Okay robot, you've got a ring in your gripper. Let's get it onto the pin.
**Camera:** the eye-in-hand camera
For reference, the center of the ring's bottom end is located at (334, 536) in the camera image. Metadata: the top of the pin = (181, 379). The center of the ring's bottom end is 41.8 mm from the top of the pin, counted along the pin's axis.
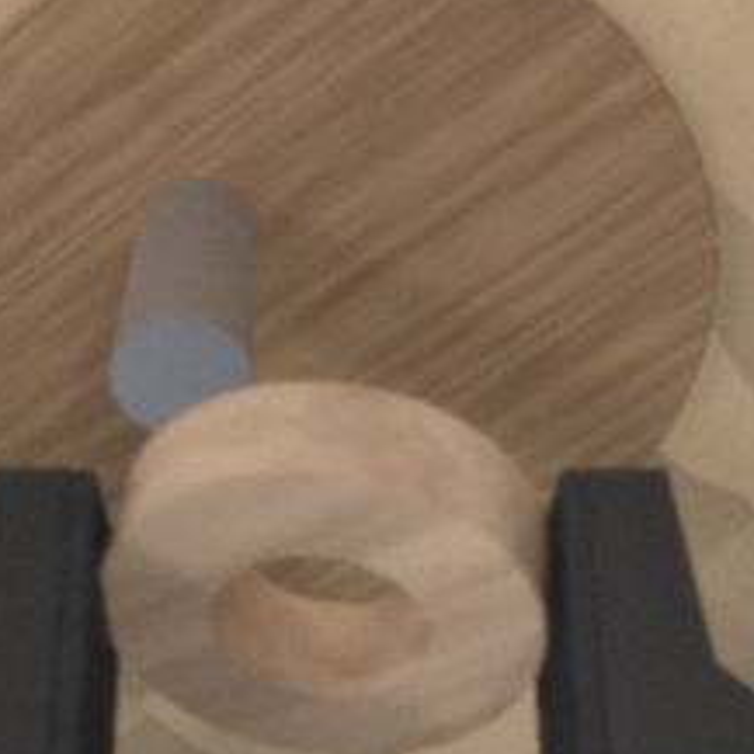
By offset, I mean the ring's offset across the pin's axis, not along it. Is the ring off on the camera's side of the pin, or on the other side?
the camera's side
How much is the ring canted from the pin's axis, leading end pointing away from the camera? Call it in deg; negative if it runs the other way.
-10
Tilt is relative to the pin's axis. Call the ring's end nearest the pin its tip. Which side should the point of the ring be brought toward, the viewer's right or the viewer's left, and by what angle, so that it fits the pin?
The viewer's left, 7°
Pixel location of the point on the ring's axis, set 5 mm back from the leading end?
(326, 589)
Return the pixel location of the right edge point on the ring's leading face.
(546, 566)
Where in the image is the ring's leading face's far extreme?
(323, 664)
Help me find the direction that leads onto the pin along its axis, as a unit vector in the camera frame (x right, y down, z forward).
[0.00, -0.53, 0.85]
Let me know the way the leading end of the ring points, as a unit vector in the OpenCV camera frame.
[0.13, -0.66, 0.74]
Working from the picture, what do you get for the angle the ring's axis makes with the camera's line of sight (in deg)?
49
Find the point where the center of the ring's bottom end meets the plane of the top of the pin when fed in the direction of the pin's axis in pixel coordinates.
(329, 260)
